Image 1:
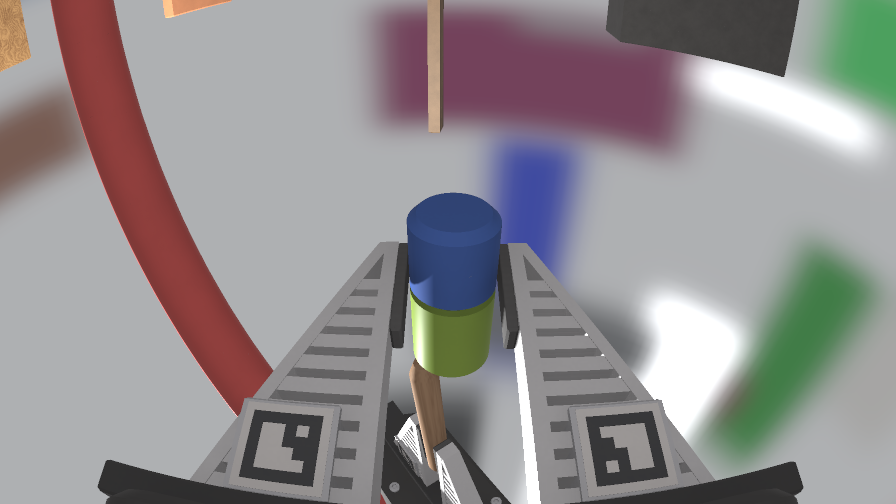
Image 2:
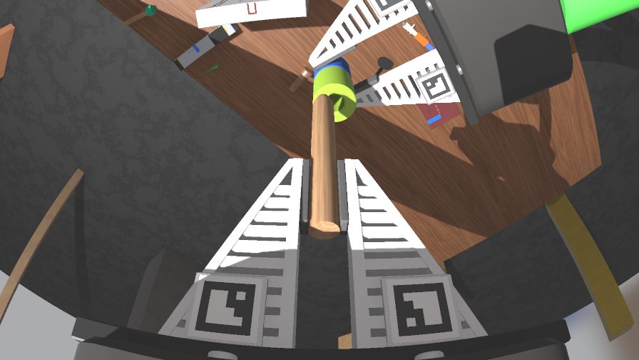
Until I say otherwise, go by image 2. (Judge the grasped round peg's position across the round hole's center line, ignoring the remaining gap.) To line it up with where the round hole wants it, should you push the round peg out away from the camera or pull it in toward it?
Push out
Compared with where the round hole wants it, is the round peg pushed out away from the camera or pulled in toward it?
Pulled in
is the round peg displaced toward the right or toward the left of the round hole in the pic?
toward the left
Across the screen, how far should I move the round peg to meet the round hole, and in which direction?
4.9 mm to the right
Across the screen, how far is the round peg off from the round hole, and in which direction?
4.9 mm to the left
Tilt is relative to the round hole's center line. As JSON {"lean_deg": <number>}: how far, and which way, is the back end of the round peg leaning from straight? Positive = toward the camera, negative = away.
{"lean_deg": -5}
